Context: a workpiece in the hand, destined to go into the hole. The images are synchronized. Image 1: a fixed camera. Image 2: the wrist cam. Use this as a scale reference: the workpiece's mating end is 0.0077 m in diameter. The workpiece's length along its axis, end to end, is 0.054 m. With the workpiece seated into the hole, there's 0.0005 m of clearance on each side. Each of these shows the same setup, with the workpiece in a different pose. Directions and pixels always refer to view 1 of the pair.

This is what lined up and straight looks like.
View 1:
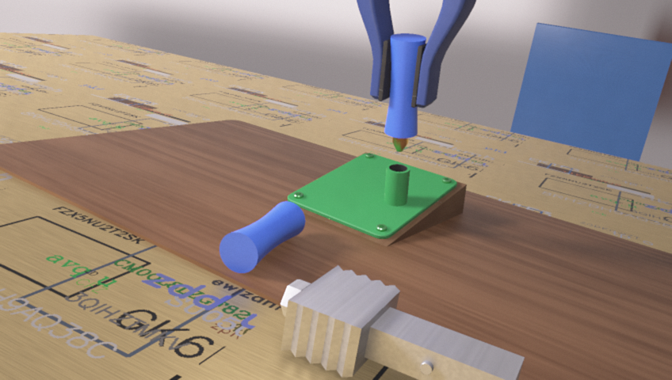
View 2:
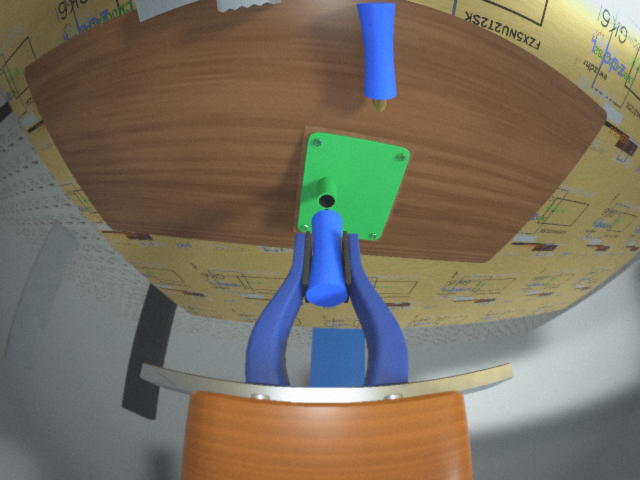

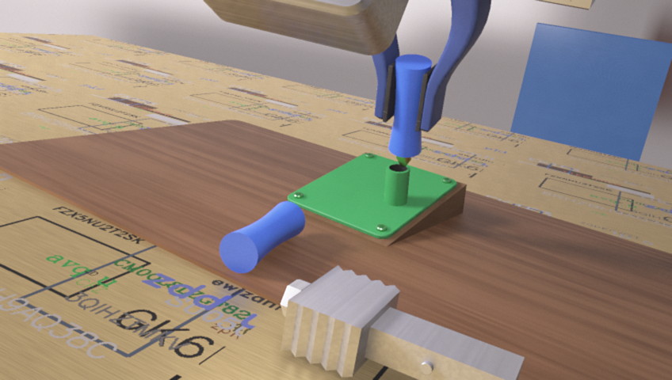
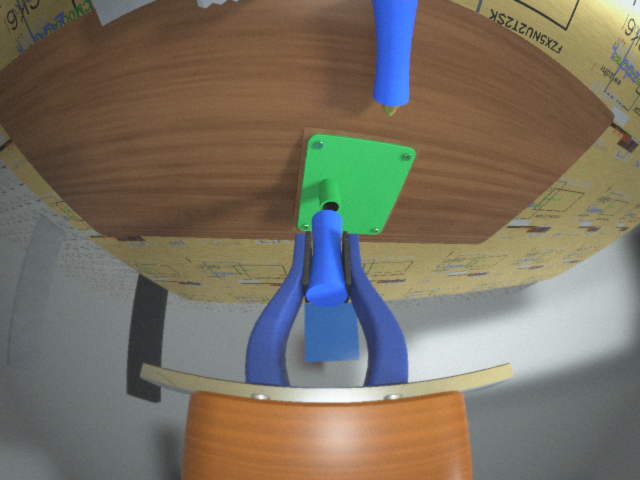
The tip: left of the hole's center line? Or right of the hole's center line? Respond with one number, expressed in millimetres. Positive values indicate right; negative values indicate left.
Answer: 2.3

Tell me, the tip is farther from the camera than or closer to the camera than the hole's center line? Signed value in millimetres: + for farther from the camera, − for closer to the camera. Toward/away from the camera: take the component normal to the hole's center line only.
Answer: -0.1

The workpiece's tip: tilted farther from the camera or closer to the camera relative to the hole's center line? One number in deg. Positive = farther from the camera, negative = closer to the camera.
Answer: 9.4
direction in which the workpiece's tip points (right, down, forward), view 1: [-0.02, 0.80, 0.60]

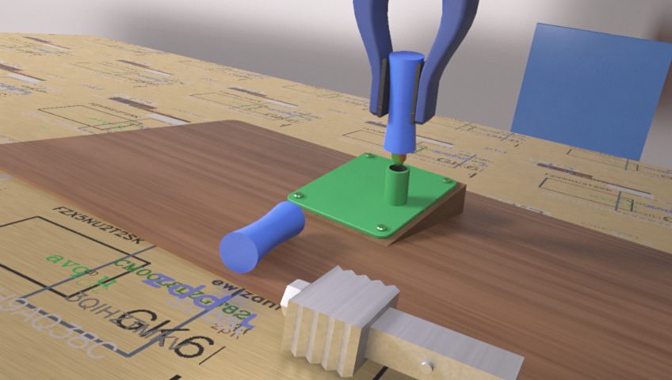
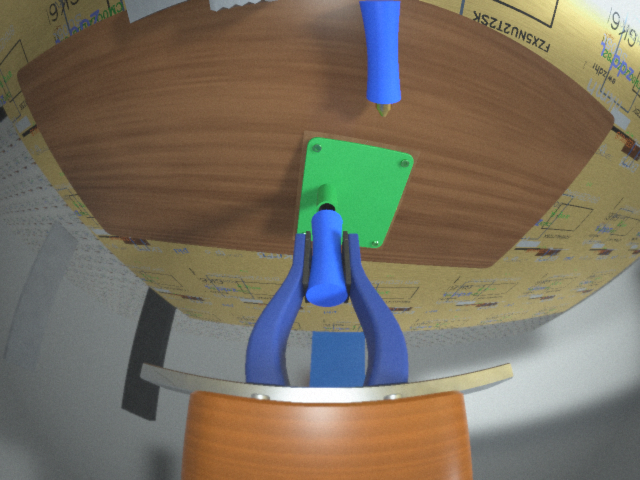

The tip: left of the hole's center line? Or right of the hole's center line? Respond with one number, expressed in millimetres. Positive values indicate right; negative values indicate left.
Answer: 0.0

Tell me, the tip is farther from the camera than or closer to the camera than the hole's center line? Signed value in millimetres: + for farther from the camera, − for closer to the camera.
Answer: -0.3

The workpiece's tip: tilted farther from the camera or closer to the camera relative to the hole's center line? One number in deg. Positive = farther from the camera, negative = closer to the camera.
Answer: 0.0
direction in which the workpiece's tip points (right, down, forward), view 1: [-0.02, 0.89, 0.46]

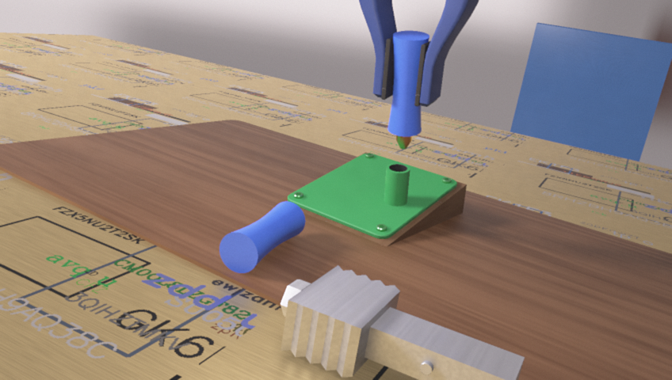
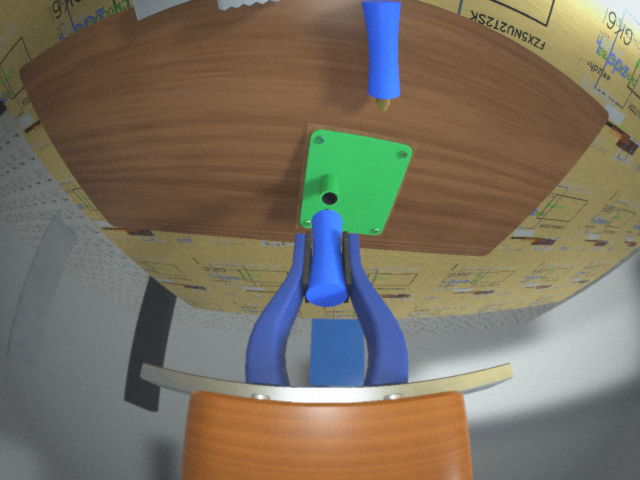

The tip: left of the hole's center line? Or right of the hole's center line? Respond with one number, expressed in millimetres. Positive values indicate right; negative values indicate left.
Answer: 1.6

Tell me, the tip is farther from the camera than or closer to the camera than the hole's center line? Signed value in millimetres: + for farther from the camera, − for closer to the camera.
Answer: -0.4

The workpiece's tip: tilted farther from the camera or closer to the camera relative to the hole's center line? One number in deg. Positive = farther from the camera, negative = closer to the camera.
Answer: 2.5
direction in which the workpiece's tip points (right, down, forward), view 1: [-0.01, 0.87, 0.50]
